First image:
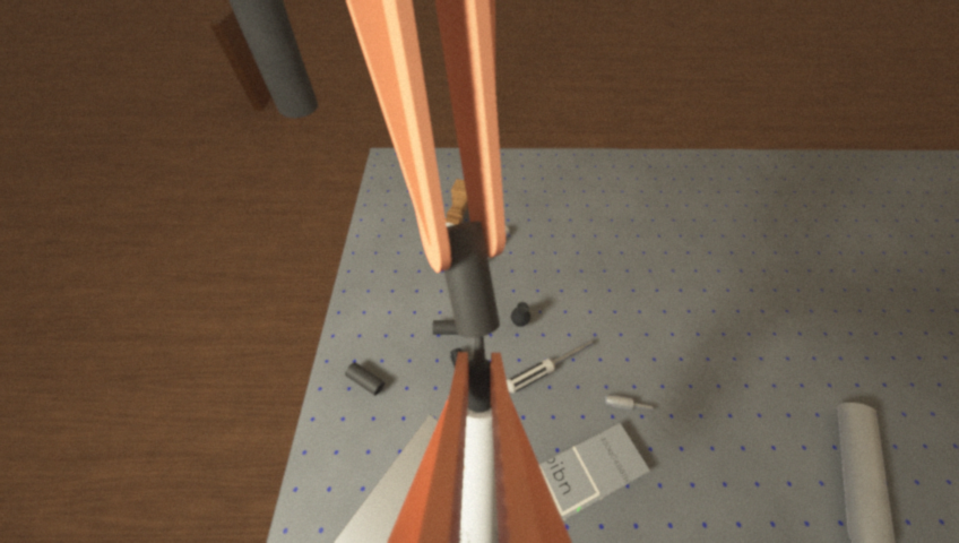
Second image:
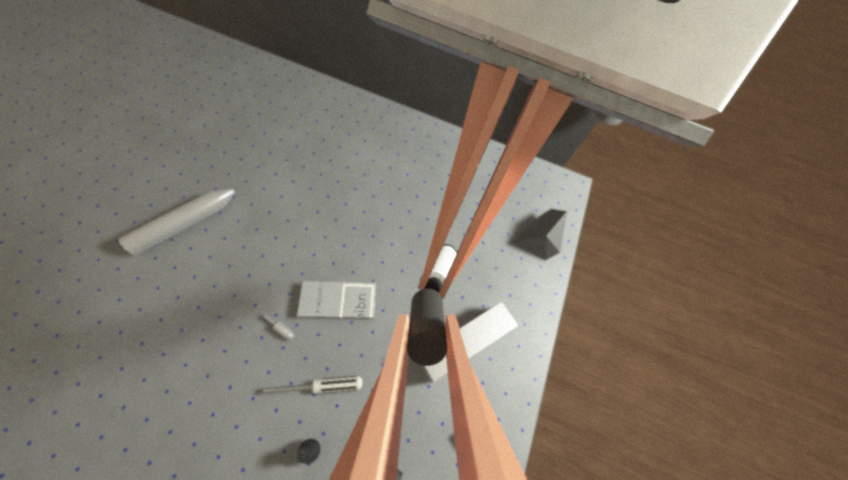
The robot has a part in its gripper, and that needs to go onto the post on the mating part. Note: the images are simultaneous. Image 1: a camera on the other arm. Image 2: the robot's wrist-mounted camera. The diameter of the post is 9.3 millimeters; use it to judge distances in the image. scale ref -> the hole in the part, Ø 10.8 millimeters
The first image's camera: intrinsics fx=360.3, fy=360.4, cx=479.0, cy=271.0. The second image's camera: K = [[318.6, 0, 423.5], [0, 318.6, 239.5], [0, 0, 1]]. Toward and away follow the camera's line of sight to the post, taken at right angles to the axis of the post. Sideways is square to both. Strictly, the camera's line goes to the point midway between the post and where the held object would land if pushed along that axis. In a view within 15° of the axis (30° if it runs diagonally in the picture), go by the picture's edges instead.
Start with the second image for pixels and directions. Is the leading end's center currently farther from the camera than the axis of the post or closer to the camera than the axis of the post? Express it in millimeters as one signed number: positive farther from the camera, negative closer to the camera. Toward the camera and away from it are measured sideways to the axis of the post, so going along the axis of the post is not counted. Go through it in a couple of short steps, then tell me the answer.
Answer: The second image: leading end at [426, 302], post at [426, 303]
The first image: leading end at [478, 328], post at [479, 335]
Let g be the gap along the axis, d the offset away from the second image's camera, and s the offset to the right in the second image
s ≈ 0.3 mm
In the second image it looks -0.3 mm out along the axis: 0.39 g + 0.92 d = -0.3
In the first image it looks 2.3 mm out along the axis: 0.89 g + 0.46 d - 0.01 s = 2.3
Solving: g = 3.5 mm, d = -1.8 mm
Answer: -1.8
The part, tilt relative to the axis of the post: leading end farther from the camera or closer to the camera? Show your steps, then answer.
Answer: Leading end at [426, 302]
30 mm back along its center line: [427, 342]
If it were straight, that would be at [414, 333]
The difference has a component of 3.9 px farther from the camera
At about 2.54 px/mm, that's 3.9 / 2.54 = 1.5 mm
Its back end leans asin(1.5 / 30) = 3° that way, so its leading end points closer to the camera
Answer: Closer
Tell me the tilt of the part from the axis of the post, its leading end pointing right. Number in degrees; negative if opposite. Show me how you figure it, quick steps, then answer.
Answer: Leading end at [426, 302]
30 mm back along its center line: [427, 342]
If it were straight, that would be at [414, 333]
The difference has a component of 15.3 px right
At about 2.8 px/mm, that's 15.3 / 2.8 = 5.5 mm
Its back end leans asin(5.5 / 30) = 11° that way, so its leading end points left
Answer: -11
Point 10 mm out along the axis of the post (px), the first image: [479, 307]
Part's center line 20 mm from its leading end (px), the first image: [466, 269]
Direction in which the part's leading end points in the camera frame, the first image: [0.18, 0.95, 0.25]
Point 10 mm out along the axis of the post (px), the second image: [422, 311]
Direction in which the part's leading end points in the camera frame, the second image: [0.01, -0.29, 0.96]
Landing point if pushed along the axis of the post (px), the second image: [428, 299]
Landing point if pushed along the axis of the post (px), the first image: [478, 338]
